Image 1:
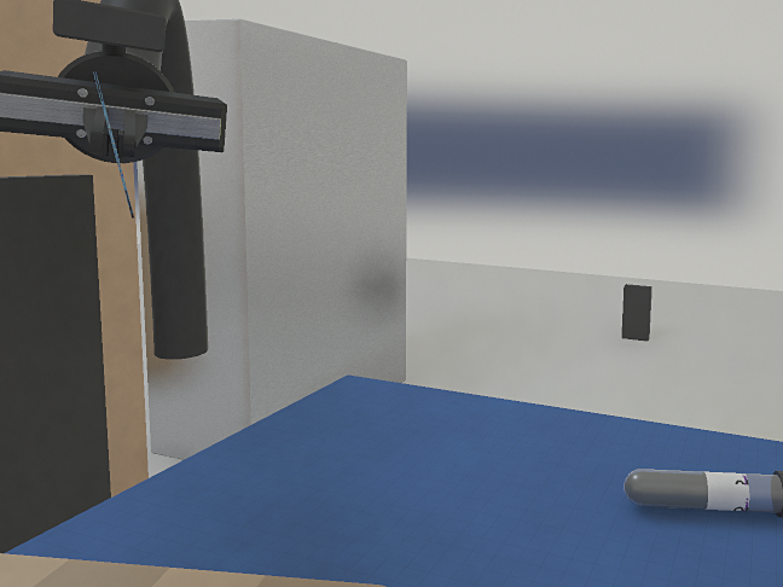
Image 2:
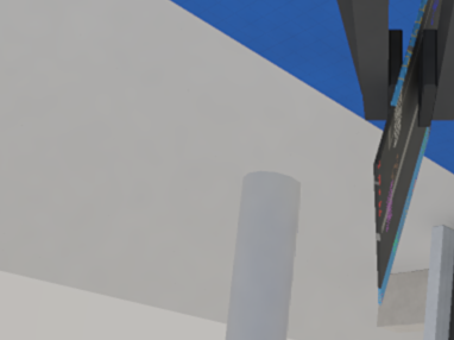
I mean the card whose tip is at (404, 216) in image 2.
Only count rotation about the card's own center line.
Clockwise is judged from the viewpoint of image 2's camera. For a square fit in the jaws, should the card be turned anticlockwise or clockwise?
anticlockwise
